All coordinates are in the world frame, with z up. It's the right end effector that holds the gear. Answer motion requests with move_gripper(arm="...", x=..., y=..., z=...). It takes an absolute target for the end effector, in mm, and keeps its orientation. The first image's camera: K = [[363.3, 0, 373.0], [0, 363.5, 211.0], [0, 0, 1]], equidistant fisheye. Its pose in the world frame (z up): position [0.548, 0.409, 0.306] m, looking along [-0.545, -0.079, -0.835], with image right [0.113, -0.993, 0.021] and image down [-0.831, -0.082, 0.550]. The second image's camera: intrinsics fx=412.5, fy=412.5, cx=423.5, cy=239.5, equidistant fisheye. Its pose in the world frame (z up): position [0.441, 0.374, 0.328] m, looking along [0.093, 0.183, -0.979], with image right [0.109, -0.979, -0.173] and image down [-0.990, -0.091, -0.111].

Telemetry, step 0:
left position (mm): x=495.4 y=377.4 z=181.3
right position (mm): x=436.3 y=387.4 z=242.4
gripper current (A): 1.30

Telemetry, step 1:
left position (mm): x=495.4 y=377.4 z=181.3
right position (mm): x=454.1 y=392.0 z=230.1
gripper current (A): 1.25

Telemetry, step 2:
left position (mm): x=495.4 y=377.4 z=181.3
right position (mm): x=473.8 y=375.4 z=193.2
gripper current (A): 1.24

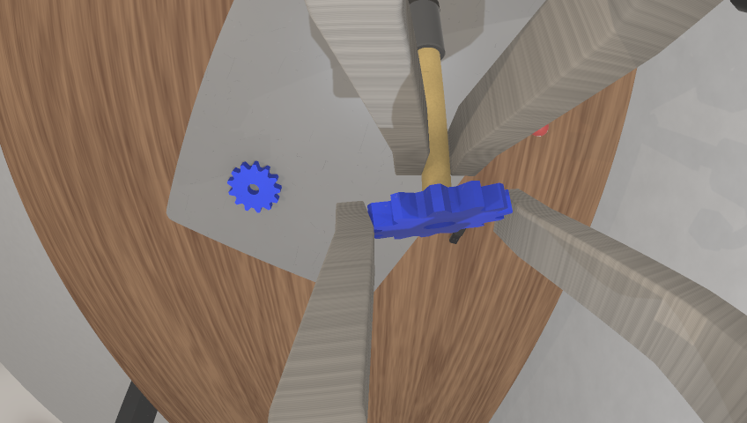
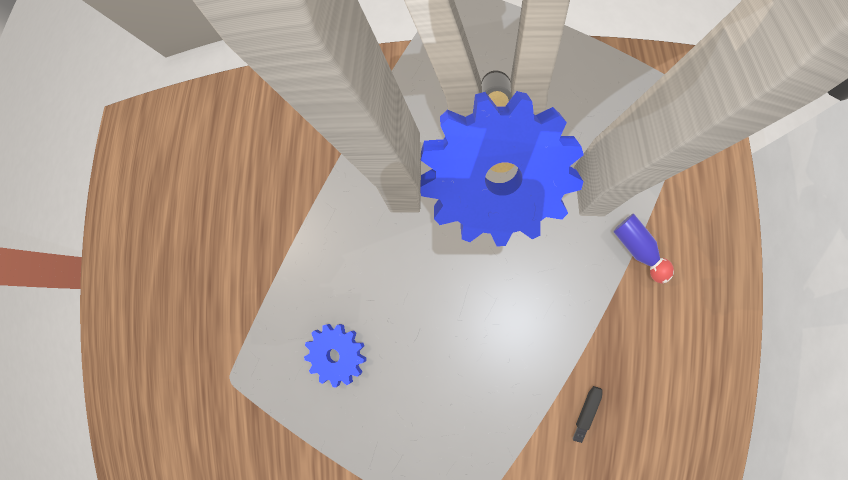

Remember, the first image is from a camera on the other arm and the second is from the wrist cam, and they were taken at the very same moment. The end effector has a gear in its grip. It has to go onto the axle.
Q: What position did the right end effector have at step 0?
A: x=436.3 y=387.4 z=242.4
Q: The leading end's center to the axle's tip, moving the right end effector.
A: move_gripper(arm="right", x=477.4, y=375.5, z=191.9)
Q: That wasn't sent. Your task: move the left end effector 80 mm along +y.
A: move_gripper(arm="left", x=495.4, y=457.4, z=181.3)
